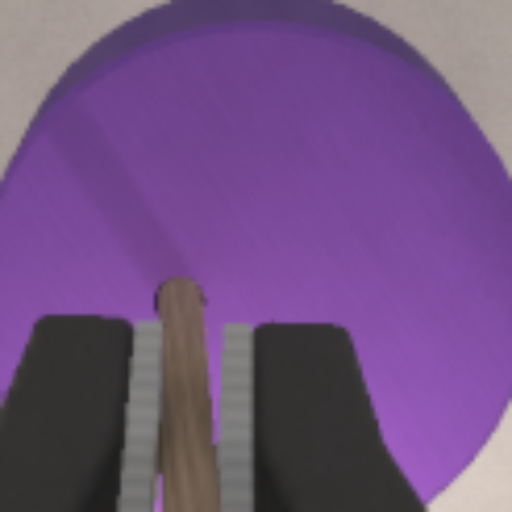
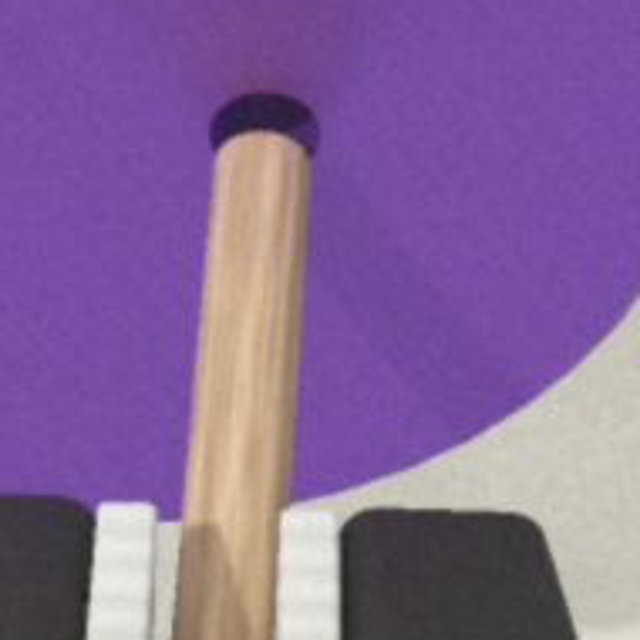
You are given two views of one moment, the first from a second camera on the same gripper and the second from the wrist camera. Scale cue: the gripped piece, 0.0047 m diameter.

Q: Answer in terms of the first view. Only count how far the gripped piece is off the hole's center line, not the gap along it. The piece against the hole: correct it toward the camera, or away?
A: away
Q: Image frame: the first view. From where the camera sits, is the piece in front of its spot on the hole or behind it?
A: in front
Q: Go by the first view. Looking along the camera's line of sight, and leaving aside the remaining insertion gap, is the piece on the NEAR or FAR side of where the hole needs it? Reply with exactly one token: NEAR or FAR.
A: NEAR
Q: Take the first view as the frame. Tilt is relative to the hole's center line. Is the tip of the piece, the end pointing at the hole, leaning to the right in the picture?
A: No
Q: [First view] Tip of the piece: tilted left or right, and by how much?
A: Left by 2.0°
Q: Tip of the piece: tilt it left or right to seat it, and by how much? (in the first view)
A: Right by 2.0°
